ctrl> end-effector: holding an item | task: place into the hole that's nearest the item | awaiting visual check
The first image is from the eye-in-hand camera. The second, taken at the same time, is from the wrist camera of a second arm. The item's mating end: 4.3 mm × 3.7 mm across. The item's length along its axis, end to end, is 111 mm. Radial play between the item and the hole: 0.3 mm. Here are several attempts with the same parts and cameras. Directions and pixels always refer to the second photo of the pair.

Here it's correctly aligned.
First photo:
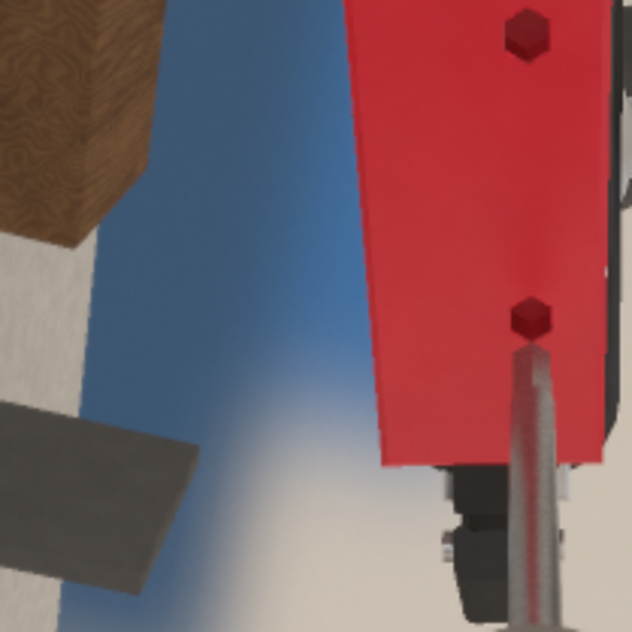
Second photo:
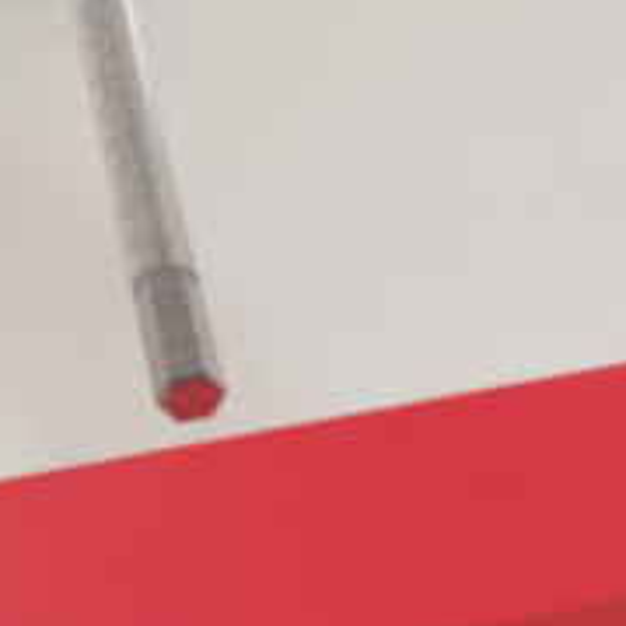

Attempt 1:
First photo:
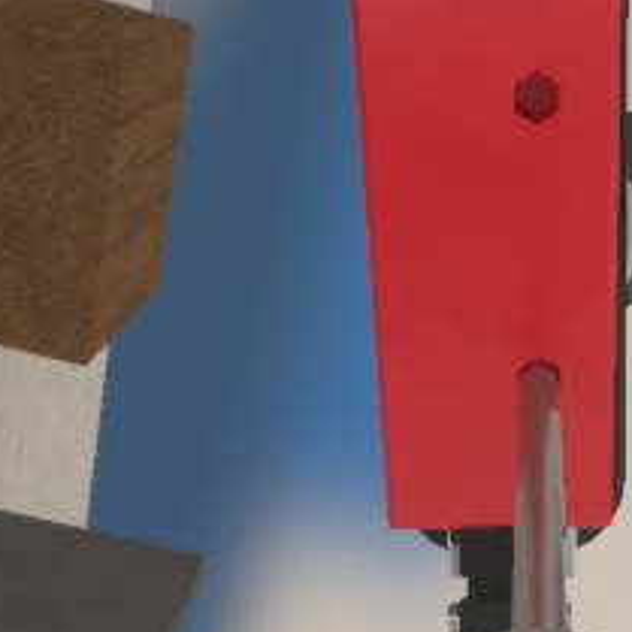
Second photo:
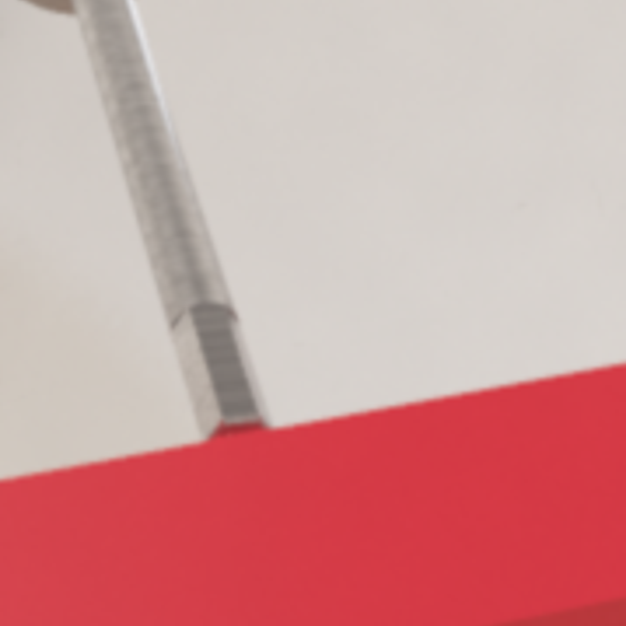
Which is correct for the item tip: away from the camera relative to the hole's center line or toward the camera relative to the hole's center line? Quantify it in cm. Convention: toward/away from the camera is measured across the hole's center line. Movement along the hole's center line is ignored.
Away, 0.02 cm
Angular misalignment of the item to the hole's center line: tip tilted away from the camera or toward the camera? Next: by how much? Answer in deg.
0°
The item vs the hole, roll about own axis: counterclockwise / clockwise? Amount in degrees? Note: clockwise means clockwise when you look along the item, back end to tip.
Counterclockwise, 7°
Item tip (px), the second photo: (240, 442)
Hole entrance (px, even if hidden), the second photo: (222, 530)

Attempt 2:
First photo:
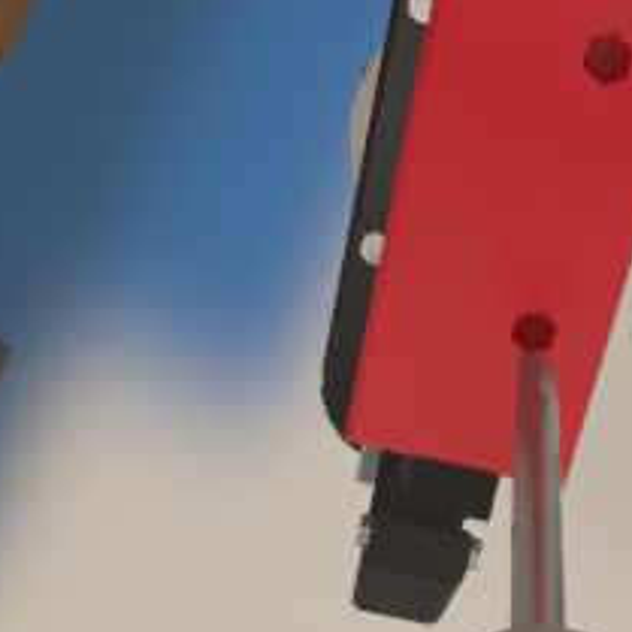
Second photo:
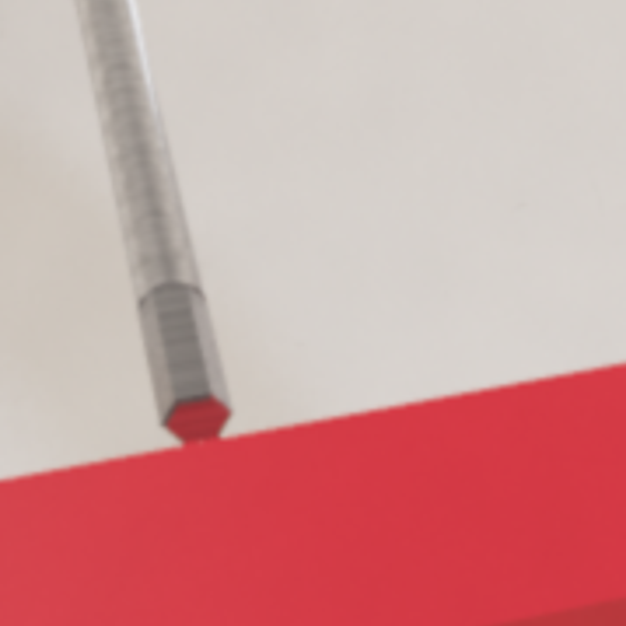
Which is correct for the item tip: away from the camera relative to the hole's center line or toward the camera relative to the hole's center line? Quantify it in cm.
Toward, 0.01 cm
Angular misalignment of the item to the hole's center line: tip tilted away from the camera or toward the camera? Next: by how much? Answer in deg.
0°
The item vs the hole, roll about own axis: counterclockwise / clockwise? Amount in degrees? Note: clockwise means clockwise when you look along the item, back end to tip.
0°
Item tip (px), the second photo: (197, 422)
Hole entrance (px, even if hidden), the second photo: (222, 530)

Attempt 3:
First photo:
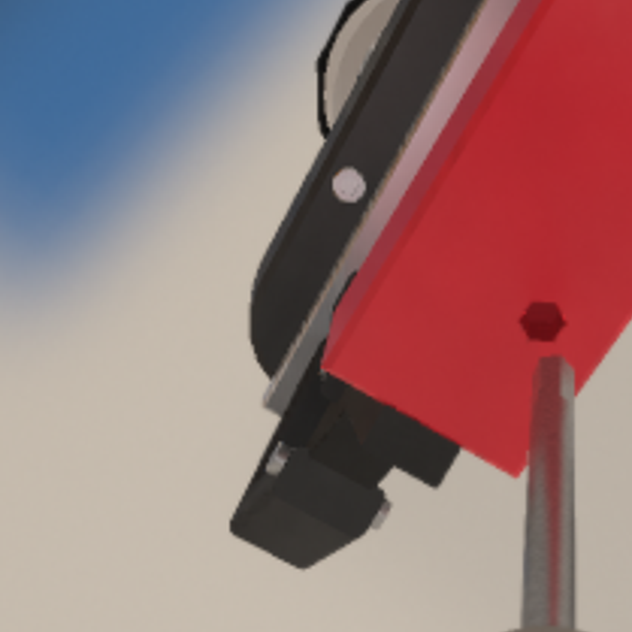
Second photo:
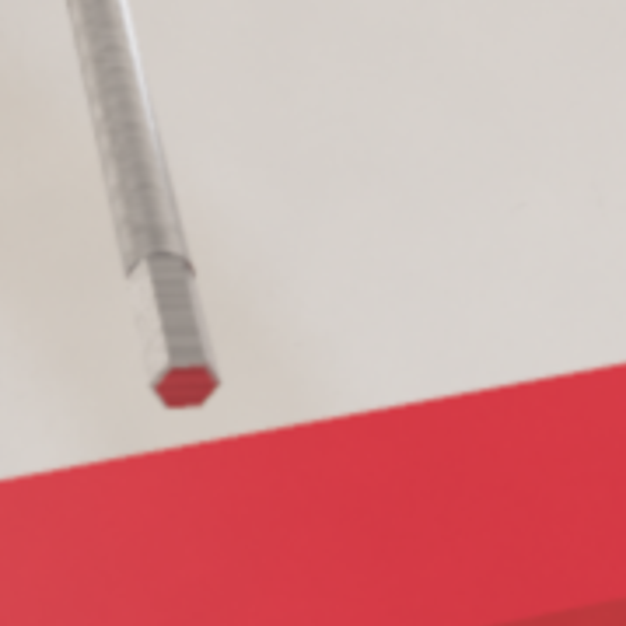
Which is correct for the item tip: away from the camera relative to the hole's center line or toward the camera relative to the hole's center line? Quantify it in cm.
Toward, 0.14 cm
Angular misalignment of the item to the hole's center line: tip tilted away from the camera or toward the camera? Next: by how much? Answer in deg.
Toward, 2°
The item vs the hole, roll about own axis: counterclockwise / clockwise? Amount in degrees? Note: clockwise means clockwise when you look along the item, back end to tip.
Counterclockwise, 11°
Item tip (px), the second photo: (185, 387)
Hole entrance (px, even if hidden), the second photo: (222, 530)

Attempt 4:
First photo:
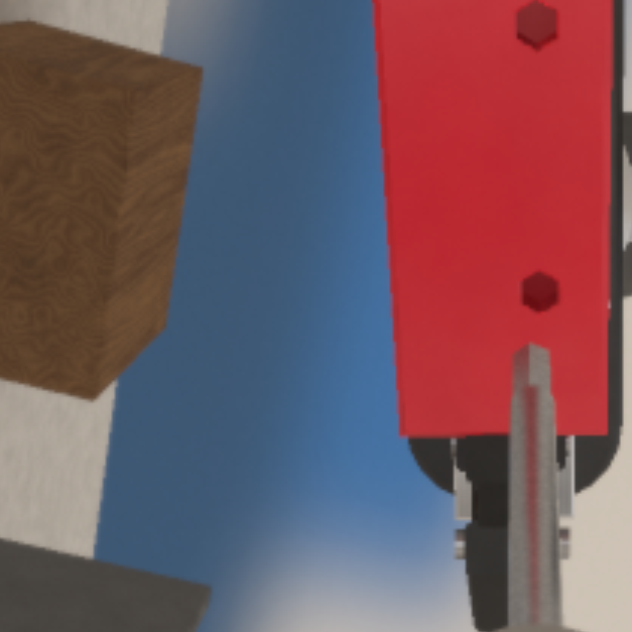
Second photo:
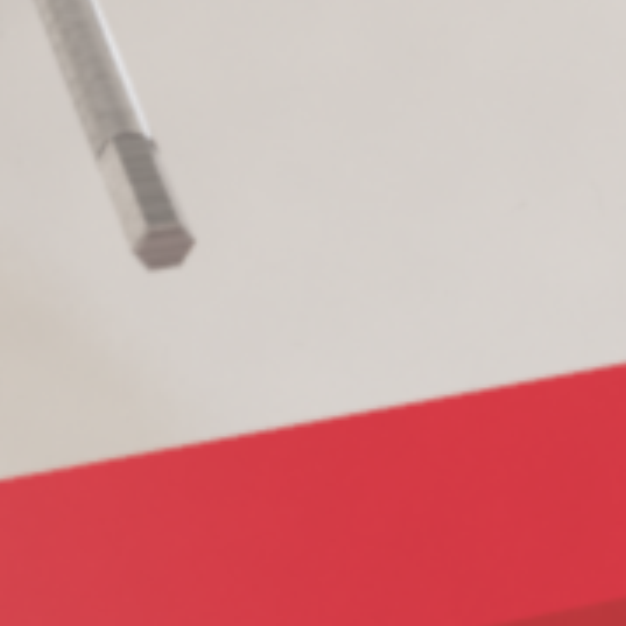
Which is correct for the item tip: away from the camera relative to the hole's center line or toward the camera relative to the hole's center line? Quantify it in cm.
Away, 0.10 cm
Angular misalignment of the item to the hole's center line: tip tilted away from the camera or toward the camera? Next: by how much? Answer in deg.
0°
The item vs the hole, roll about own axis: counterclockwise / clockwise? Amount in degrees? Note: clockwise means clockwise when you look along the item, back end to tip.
Counterclockwise, 6°
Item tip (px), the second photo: (164, 249)
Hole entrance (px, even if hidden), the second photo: (222, 530)

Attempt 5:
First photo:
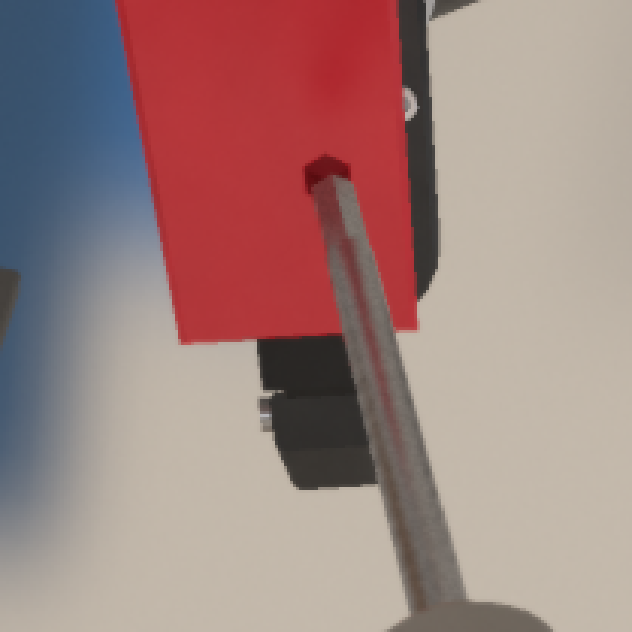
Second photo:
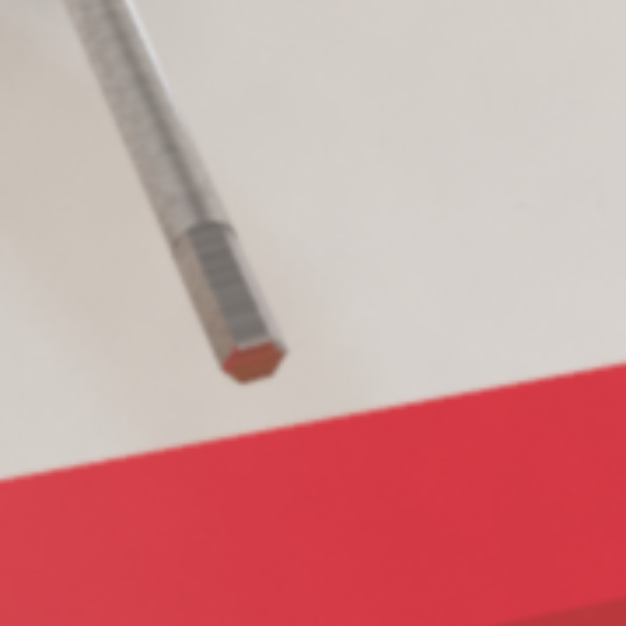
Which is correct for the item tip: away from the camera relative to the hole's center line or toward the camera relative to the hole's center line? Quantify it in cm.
Toward, 0.04 cm
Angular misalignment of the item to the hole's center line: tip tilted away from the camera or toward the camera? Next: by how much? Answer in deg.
Away, 7°
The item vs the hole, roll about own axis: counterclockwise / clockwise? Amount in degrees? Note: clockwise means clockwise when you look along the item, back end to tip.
0°
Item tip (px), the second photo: (256, 363)
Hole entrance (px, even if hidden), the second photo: (222, 530)
